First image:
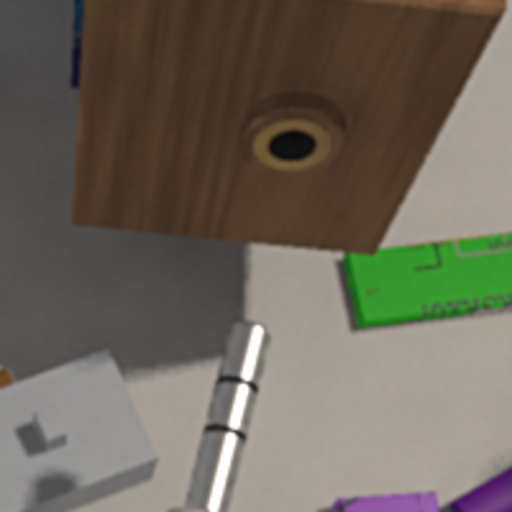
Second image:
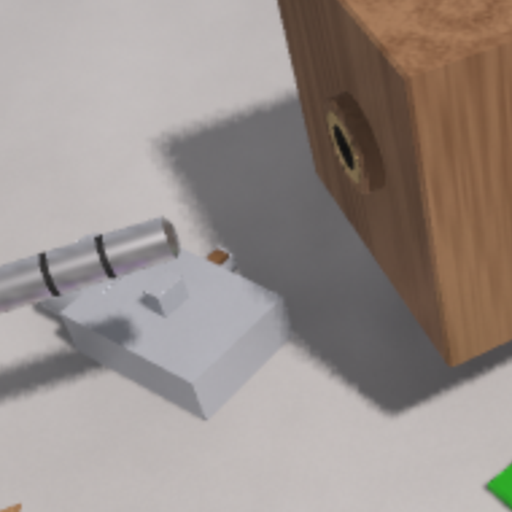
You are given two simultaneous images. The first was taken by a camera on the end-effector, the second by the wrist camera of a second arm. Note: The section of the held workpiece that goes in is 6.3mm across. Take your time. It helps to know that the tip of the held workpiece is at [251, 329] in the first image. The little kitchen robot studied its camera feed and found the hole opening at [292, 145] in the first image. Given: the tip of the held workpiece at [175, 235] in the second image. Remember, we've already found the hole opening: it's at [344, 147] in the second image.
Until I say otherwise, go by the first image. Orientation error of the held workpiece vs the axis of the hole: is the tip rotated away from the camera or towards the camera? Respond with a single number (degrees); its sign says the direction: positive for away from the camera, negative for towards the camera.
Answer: -2
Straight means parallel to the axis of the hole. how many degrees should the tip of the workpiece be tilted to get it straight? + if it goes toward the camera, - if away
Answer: -2°
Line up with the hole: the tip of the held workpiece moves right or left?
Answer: Right
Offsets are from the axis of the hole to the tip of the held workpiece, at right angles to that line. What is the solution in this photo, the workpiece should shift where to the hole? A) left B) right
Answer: B
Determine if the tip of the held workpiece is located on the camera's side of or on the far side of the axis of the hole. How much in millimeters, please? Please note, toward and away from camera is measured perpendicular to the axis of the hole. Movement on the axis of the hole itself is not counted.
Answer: Far side, 6.6 mm
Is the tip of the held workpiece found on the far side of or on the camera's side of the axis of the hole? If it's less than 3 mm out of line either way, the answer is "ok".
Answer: Far side
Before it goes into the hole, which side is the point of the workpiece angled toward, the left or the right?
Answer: It's angled toward the right.
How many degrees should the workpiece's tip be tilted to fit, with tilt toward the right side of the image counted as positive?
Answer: -11°
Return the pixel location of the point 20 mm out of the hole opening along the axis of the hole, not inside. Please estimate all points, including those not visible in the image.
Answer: [286, 271]
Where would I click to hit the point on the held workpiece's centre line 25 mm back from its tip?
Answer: [211, 488]
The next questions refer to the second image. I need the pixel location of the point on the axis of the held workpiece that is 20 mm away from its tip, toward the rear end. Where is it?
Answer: [29, 280]
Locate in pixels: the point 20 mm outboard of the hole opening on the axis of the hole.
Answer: [208, 197]
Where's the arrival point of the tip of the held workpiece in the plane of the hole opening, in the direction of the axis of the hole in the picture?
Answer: [342, 172]
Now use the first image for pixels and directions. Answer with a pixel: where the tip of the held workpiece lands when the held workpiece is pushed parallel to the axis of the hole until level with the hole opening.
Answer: [259, 175]
